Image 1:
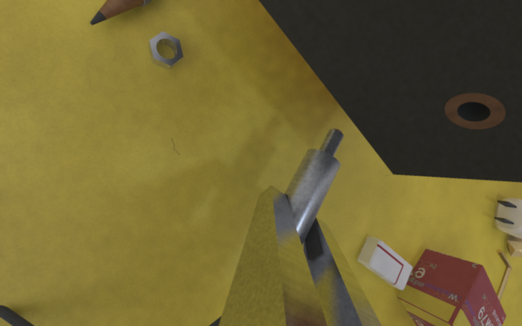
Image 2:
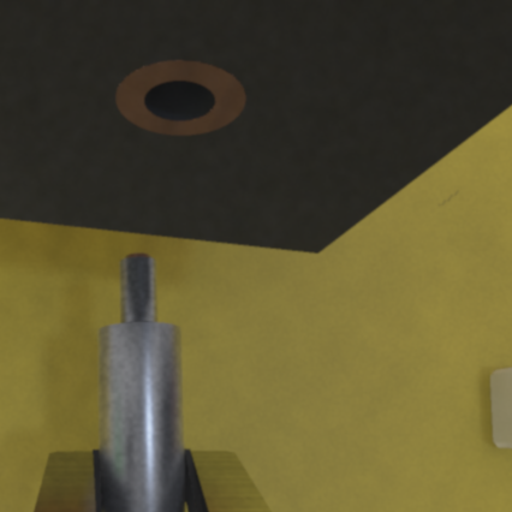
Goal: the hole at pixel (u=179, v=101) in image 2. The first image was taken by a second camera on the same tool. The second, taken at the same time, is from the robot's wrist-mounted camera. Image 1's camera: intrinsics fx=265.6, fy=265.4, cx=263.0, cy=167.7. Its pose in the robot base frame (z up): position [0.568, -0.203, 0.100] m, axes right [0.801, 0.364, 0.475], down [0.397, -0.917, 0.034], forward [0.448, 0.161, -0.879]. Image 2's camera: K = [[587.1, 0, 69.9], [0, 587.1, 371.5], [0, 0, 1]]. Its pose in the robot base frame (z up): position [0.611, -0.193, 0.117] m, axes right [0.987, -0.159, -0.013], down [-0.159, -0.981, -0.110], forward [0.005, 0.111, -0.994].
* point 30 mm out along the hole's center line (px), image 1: (413,232)
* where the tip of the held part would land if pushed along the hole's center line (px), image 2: (138,254)
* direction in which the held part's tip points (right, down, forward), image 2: [0.00, -0.99, 0.12]
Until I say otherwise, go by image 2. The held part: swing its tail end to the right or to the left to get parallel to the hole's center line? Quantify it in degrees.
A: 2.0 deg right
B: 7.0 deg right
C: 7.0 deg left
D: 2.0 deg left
C
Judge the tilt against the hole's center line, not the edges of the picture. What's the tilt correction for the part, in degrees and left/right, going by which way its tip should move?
7.0° right
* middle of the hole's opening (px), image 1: (473,111)
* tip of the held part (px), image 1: (337,131)
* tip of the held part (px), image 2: (137,257)
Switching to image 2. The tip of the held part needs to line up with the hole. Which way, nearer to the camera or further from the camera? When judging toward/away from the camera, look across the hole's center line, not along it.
nearer
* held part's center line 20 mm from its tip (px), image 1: (311,182)
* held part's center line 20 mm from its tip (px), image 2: (140,391)
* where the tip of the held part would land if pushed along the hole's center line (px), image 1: (337,131)
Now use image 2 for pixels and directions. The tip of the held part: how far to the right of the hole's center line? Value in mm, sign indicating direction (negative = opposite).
-2.6
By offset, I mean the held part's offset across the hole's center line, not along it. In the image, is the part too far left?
Yes
